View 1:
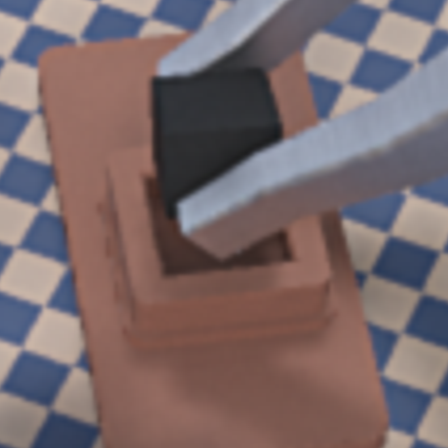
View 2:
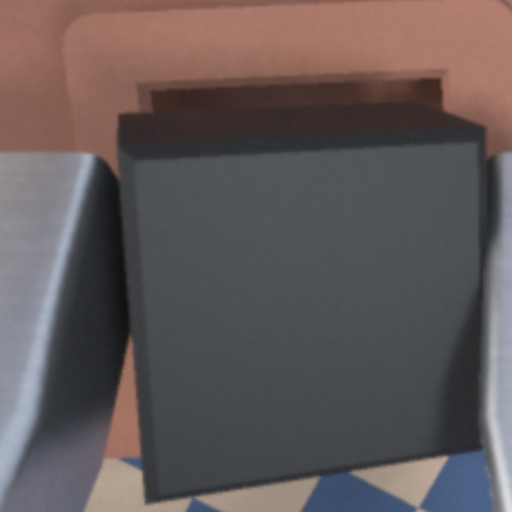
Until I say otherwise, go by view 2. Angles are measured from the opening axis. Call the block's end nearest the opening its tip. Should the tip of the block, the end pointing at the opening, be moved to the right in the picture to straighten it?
Yes
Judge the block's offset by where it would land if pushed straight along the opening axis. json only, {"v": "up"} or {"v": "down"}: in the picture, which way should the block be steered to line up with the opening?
{"v": "down"}
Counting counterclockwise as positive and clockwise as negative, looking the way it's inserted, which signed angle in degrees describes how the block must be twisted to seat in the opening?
3°
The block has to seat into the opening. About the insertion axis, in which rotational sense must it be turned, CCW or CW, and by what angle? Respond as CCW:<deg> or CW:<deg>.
CCW:3
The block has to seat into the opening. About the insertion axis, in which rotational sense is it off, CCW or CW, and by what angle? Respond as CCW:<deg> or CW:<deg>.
CW:3
